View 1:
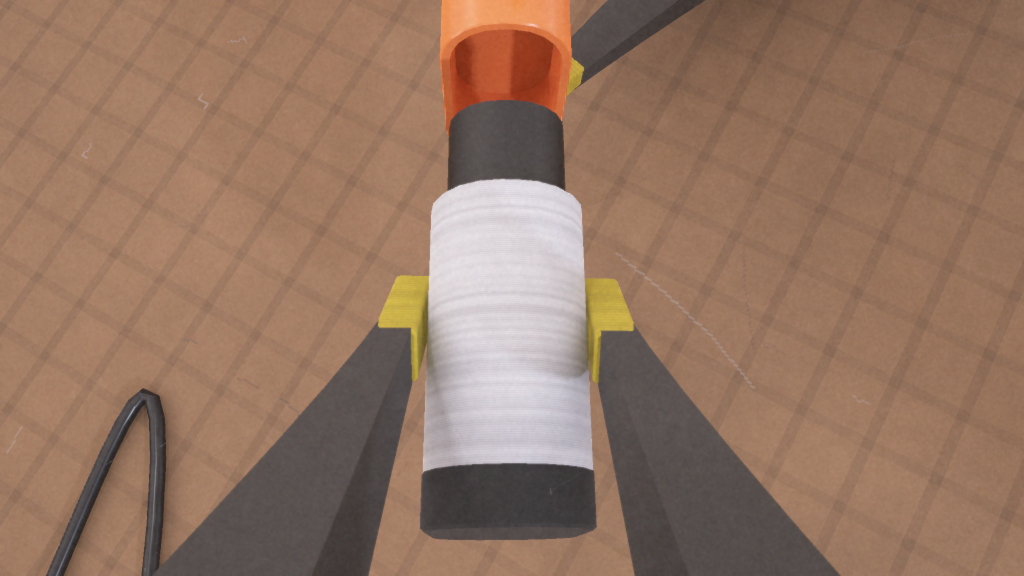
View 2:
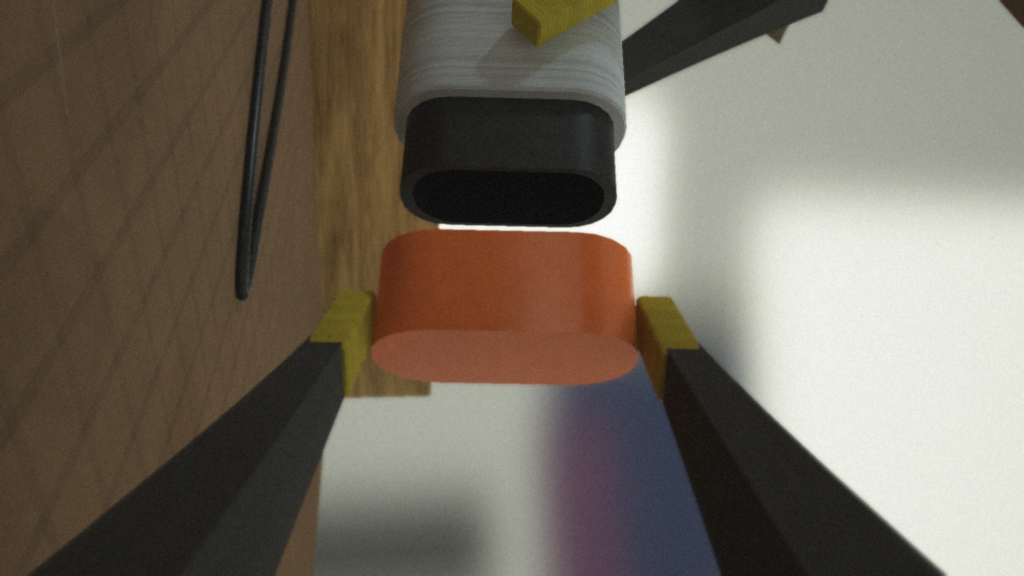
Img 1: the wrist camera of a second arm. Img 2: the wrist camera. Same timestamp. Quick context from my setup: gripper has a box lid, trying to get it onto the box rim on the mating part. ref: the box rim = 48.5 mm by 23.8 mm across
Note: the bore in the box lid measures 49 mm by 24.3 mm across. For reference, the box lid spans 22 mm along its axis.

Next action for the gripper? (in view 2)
It's lined up and straight, so guide it straight on.
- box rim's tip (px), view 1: (504, 162)
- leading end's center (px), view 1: (504, 99)
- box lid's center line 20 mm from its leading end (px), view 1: (504, 29)
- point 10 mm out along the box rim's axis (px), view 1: (504, 124)
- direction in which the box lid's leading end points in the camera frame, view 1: [0.01, 0.94, -0.35]
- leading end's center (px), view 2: (507, 263)
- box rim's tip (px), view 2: (508, 198)
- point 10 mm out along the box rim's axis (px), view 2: (507, 237)
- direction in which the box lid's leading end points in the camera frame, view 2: [0.01, -0.89, 0.46]
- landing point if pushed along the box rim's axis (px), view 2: (508, 198)
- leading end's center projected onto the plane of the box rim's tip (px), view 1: (504, 162)
